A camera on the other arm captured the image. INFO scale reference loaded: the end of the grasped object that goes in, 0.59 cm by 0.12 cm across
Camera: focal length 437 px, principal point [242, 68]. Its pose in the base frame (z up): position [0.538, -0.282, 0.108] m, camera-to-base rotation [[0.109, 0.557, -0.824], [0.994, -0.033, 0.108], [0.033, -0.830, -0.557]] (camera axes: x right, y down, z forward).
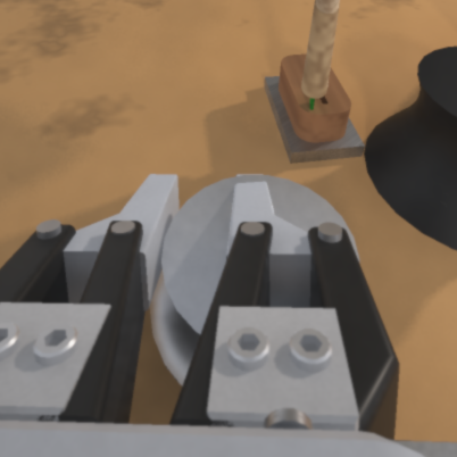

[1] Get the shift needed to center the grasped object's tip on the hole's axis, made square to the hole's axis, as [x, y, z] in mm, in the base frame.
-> [-4.8, 5.2, 0.0]
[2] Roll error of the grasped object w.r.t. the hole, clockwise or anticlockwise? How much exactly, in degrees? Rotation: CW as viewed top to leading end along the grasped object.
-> 18° clockwise
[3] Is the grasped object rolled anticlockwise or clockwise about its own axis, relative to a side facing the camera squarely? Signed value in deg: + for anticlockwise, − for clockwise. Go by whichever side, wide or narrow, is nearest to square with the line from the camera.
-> 5
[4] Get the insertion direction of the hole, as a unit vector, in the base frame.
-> [0.00, 0.00, -1.00]
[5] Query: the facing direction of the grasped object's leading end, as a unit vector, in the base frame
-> [0.03, -0.01, -1.00]
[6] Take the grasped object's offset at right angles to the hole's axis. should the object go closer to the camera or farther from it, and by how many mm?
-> farther from the camera, 6.3 mm
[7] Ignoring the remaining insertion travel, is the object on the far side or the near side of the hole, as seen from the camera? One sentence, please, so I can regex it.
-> It is on the near side.
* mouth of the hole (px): [322, 97]
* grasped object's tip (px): [311, 104]
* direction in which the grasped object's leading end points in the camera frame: [-0.04, 0.85, 0.53]
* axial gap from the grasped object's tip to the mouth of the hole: 0.8 mm
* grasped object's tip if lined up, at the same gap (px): [322, 95]
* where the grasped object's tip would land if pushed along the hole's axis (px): [311, 106]
